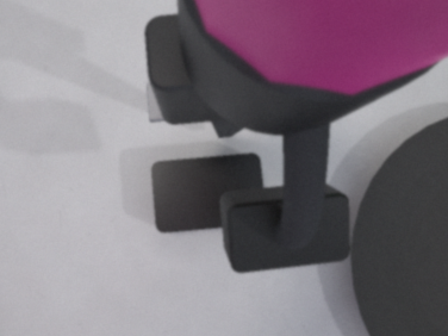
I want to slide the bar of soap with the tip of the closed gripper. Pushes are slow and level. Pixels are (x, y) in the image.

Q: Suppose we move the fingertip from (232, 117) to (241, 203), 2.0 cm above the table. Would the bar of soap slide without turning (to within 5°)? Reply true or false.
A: false
